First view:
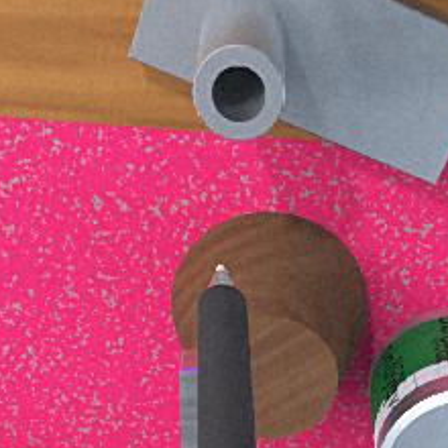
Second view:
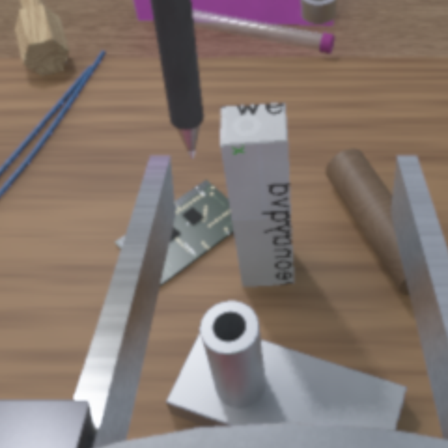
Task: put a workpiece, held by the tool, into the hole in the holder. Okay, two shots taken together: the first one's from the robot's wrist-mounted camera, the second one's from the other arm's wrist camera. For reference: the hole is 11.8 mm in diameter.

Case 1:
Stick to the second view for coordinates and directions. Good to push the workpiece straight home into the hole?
Not yet. Tilt the workpiece's tail end 2° left, pivoting on its leading end. Then push it straight in.
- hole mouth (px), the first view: (238, 94)
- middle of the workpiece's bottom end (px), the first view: (220, 266)
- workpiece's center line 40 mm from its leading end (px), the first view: (225, 399)
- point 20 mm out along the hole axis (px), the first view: (236, 127)
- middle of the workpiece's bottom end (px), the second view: (192, 157)
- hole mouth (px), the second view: (229, 326)
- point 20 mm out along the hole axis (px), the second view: (223, 295)
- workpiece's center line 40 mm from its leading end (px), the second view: (174, 25)
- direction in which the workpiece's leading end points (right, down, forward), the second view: [-0.01, 0.62, 0.78]
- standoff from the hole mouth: 0.0850 m
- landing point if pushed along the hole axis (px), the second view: (226, 325)
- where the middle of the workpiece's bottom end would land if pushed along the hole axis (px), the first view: (234, 93)
